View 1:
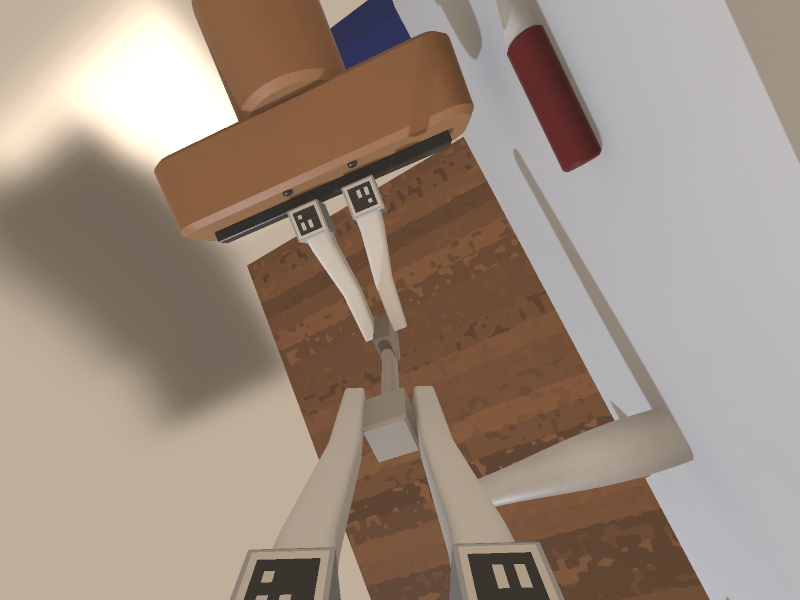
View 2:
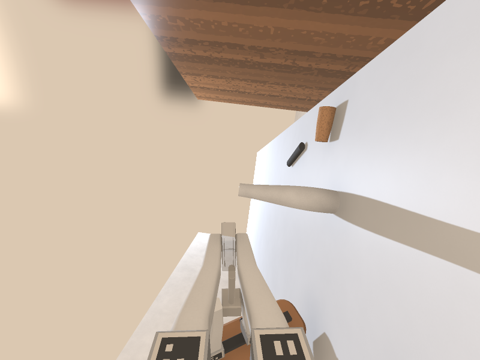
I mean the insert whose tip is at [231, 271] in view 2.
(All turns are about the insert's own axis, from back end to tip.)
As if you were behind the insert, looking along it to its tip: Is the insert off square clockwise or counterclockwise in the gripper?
Counterclockwise
